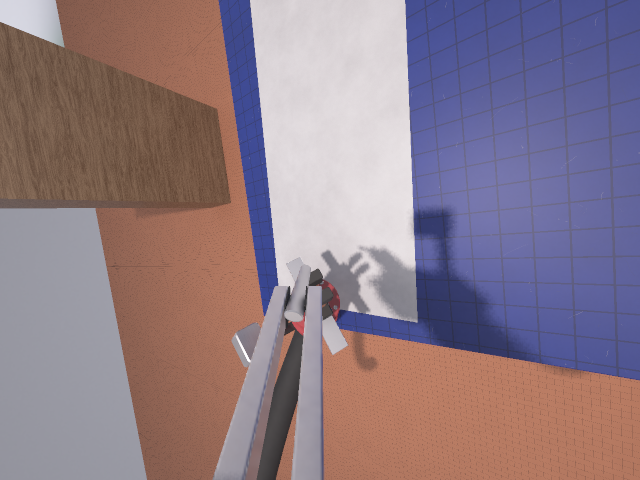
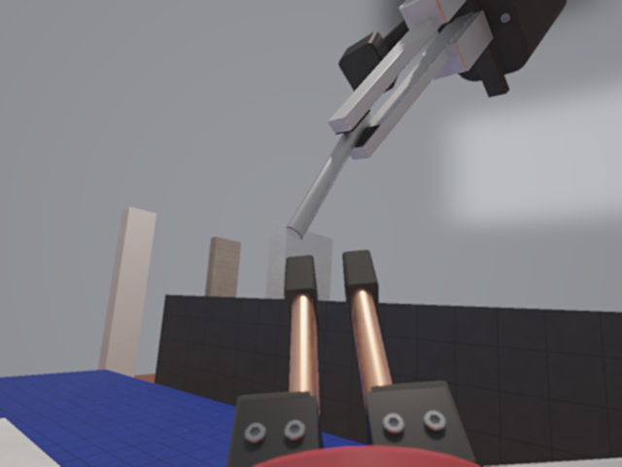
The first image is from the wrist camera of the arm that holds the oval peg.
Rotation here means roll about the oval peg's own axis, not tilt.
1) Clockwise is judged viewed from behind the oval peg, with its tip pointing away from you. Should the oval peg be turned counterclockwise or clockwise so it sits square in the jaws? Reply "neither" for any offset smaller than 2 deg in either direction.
Counterclockwise

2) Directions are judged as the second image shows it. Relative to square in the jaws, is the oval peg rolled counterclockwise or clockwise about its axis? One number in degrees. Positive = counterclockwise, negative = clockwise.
15

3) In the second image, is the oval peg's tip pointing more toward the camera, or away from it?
Toward
